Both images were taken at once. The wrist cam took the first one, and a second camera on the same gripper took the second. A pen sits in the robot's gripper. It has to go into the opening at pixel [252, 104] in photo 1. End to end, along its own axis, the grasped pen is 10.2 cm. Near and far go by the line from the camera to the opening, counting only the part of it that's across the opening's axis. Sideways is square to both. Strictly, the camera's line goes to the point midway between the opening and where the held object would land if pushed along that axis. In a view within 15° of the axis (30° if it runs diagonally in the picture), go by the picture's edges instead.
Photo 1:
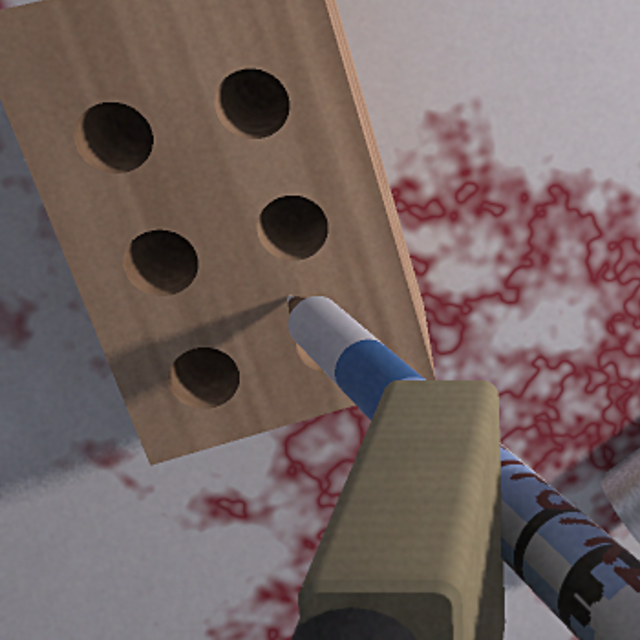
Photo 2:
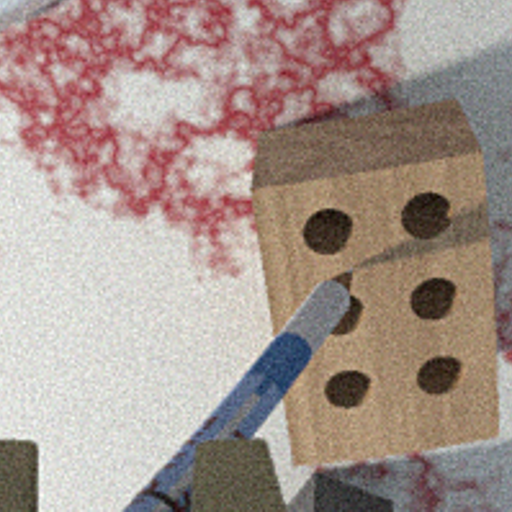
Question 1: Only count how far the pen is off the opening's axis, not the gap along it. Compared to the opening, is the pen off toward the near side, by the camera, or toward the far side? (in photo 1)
Toward the far side, 25.9 mm.
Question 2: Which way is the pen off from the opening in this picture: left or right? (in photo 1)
right
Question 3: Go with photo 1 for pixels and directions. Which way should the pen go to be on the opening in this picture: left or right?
left
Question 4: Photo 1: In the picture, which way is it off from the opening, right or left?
right
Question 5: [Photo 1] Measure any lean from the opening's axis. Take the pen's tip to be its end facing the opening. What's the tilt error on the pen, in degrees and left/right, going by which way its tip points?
18° left
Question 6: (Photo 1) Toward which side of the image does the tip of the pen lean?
Left
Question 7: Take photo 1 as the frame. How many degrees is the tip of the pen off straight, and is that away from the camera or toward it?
10°, away from the camera
